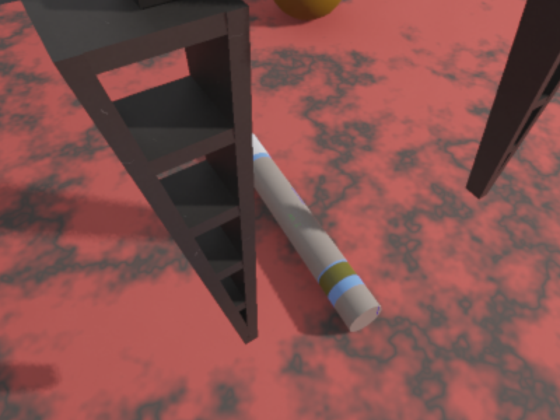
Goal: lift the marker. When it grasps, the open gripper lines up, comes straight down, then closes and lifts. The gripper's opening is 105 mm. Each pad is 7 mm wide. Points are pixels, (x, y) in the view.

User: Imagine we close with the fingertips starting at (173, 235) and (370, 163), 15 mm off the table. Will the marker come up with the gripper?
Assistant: No.
